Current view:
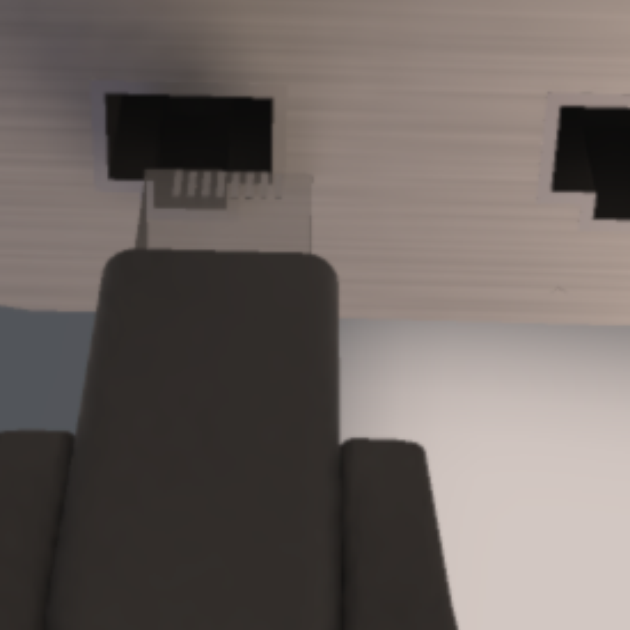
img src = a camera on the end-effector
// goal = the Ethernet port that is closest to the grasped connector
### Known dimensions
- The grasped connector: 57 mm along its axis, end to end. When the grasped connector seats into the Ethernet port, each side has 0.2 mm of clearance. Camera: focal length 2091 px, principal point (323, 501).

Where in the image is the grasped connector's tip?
(229, 211)
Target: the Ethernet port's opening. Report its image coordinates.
(189, 139)
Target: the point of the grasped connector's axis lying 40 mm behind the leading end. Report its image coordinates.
(202, 565)
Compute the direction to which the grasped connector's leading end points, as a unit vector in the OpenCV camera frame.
[0.00, -0.60, 0.80]
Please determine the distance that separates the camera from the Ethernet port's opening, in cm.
15.2 cm
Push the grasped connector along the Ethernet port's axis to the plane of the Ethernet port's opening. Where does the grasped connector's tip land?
(231, 179)
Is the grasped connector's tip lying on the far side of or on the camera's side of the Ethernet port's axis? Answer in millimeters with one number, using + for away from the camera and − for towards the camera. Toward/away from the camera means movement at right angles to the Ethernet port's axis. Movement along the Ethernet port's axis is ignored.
2.9
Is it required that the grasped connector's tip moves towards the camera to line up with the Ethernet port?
yes
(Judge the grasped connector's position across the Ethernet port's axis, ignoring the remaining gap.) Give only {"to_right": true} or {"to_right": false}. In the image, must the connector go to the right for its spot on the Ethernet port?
{"to_right": false}
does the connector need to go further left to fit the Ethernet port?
yes
